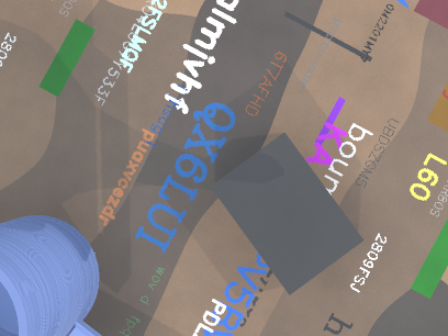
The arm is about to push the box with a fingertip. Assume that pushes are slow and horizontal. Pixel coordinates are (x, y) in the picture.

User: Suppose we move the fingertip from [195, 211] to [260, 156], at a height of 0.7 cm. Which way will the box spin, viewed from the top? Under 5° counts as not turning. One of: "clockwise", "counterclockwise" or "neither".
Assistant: clockwise
